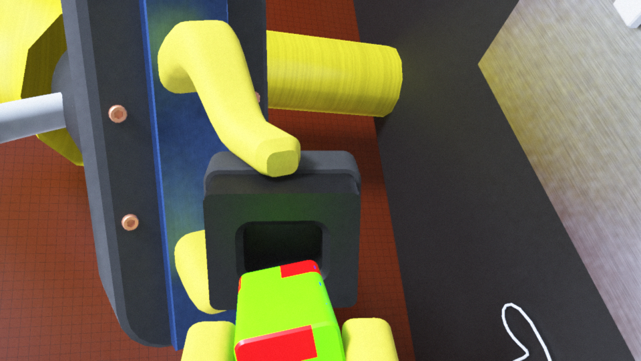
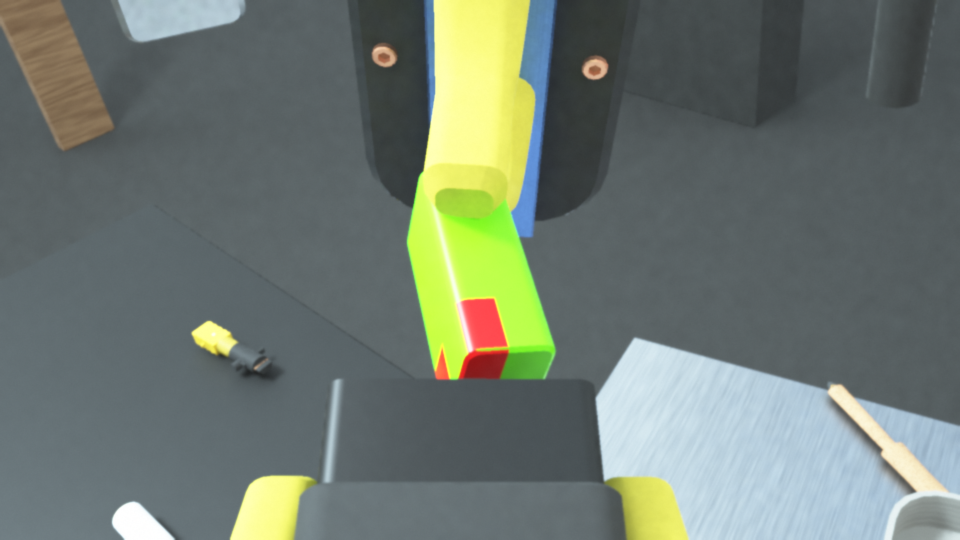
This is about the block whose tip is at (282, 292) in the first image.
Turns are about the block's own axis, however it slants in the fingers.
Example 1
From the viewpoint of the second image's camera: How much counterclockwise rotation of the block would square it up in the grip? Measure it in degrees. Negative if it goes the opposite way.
11
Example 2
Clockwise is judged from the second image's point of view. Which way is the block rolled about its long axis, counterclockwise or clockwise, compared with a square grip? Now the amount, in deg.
clockwise, 11 degrees
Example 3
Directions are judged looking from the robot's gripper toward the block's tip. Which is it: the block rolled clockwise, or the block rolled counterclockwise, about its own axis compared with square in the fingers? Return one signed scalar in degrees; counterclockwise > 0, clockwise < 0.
11
